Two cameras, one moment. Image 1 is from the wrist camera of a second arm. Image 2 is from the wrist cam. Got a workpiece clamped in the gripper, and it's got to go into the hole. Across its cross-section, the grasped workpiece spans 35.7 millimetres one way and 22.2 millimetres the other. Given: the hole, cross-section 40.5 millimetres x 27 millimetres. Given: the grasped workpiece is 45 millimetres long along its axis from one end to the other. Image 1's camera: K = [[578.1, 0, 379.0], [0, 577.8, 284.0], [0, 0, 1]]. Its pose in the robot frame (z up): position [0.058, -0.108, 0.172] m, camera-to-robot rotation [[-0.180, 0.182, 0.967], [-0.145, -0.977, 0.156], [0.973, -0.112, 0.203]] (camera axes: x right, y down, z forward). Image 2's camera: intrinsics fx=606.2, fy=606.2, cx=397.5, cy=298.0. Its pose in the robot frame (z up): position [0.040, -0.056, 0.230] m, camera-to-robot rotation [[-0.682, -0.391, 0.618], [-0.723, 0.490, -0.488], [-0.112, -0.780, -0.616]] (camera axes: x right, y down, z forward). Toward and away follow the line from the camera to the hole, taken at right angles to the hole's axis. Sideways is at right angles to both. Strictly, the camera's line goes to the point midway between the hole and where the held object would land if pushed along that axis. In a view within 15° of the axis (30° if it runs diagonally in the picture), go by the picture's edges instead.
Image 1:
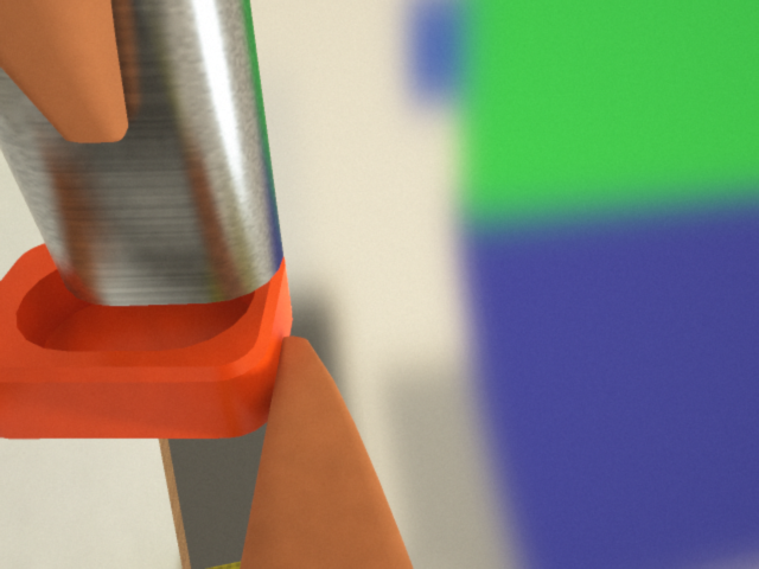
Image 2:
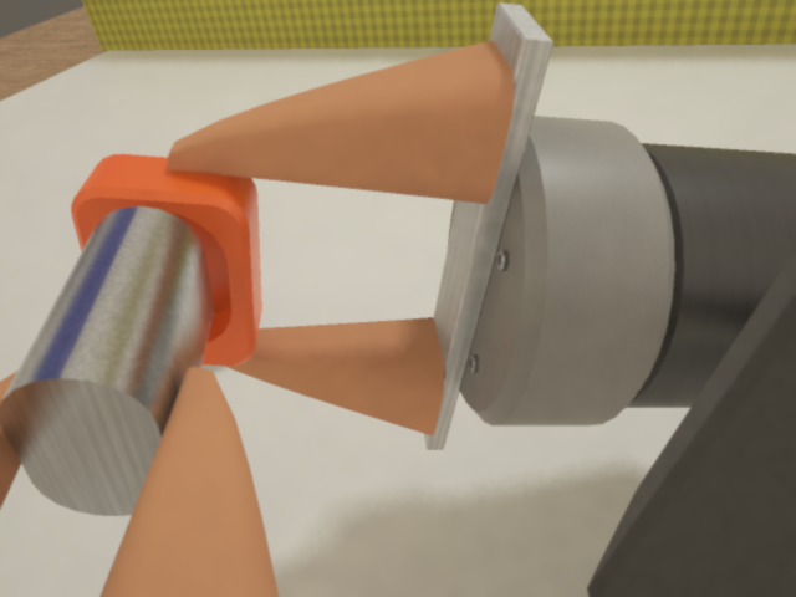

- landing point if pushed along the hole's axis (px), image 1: x=186, y=295
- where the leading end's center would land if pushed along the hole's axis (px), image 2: x=165, y=256
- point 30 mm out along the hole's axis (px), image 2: x=133, y=382
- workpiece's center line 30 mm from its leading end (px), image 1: x=125, y=83
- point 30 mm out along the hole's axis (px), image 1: x=84, y=137
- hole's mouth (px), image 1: x=139, y=295
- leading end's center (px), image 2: x=156, y=278
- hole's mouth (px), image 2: x=170, y=284

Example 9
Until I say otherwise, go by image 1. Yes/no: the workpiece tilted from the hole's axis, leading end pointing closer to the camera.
no

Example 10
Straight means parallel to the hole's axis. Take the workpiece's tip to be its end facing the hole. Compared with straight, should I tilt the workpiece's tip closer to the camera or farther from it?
Closer to the camera.

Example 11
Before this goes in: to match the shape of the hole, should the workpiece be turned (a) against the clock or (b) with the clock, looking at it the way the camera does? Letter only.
b

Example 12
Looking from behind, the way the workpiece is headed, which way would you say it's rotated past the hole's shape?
Counterclockwise.
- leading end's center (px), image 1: x=176, y=258

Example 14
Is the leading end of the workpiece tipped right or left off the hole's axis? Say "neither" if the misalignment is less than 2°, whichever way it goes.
neither

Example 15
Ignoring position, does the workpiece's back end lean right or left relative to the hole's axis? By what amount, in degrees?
left, 0.6°

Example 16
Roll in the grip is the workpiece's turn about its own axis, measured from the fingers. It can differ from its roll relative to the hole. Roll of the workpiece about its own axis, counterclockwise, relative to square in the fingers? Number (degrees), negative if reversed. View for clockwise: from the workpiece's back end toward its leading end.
-1.4
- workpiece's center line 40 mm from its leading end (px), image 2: x=101, y=430
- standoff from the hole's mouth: 8.1 mm

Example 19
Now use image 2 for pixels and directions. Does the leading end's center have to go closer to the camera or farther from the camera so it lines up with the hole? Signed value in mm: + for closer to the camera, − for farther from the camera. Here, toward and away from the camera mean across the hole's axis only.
-7.6

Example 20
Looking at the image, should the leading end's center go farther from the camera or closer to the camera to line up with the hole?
farther
